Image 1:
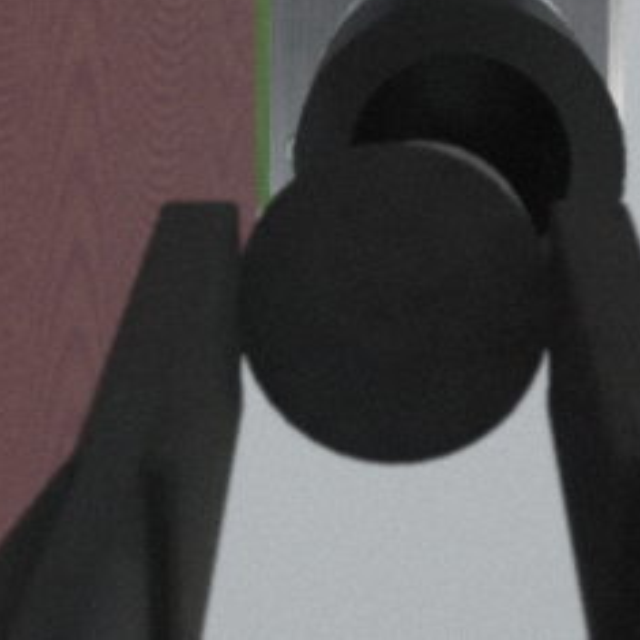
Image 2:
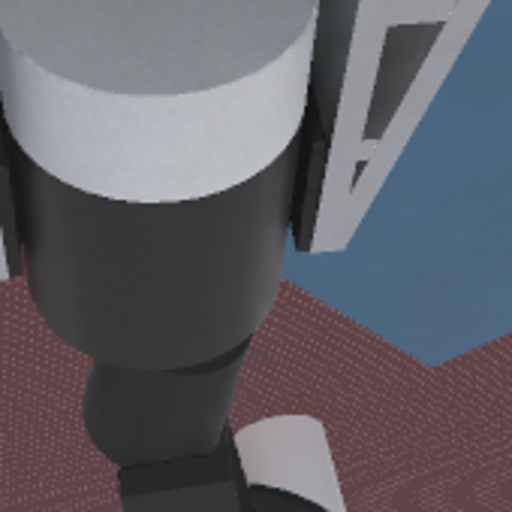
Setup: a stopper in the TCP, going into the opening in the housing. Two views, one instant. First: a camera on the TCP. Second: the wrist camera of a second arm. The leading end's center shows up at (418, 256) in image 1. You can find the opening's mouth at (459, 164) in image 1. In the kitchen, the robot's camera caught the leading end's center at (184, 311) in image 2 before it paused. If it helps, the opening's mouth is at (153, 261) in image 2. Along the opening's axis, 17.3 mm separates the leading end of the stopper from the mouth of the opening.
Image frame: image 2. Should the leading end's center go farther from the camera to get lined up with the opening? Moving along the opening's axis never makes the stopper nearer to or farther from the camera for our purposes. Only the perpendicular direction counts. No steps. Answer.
no
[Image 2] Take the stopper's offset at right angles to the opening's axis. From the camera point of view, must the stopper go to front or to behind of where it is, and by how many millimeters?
To front, 5 mm
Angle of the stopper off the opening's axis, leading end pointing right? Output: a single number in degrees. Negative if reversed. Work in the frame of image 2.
9
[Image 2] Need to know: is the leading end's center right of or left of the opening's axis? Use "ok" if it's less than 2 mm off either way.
right
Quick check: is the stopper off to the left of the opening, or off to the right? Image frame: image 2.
It's off to the right.
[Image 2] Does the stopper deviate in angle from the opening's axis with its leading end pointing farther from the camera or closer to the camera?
closer
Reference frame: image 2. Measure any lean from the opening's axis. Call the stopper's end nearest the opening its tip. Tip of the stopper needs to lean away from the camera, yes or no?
Yes
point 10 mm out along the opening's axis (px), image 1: (462, 186)
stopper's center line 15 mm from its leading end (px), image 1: (406, 277)
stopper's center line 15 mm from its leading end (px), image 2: (167, 365)
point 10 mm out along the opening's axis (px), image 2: (153, 307)
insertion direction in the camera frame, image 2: [-0.02, -0.59, -0.81]
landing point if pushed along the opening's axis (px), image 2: (186, 233)
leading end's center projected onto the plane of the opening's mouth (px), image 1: (418, 211)
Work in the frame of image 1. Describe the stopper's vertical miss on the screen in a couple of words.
Too far down
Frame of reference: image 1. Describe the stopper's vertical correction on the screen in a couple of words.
Move it up
